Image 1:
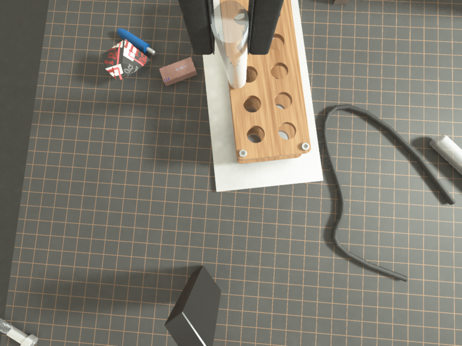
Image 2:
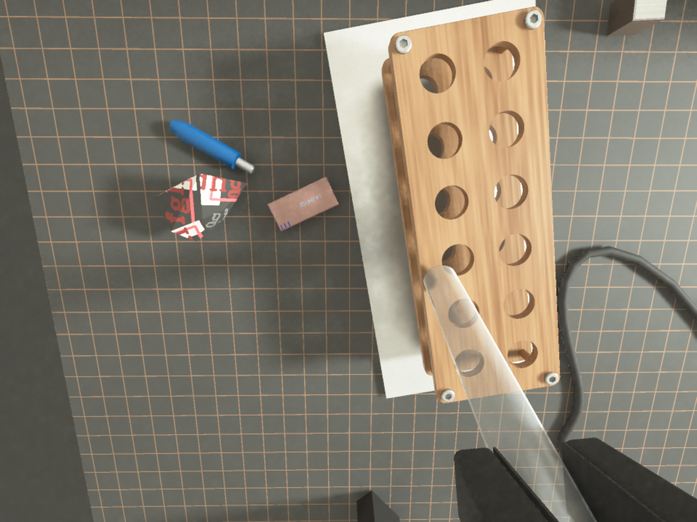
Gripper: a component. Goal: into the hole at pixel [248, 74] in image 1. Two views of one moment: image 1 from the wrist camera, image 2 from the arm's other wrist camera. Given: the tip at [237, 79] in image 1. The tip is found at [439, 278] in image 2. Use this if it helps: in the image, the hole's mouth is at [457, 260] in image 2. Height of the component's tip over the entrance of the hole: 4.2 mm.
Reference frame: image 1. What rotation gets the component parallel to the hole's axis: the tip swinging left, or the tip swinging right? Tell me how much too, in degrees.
1° left
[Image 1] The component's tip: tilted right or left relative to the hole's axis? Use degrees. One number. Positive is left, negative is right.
-1
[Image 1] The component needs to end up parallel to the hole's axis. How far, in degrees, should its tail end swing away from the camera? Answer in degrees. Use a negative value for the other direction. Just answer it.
16
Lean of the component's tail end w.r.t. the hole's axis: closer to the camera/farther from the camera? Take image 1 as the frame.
Closer
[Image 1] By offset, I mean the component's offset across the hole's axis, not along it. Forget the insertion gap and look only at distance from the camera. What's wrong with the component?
Too close to the camera.
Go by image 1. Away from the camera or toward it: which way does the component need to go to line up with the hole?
away
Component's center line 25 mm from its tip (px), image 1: [236, 72]
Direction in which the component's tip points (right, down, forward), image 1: [0.06, -0.21, 0.98]
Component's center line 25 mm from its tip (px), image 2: [454, 309]
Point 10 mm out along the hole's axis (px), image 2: [465, 264]
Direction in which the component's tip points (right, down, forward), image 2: [0.00, -0.47, 0.88]
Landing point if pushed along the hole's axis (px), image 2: [436, 275]
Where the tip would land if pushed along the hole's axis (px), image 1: [237, 82]
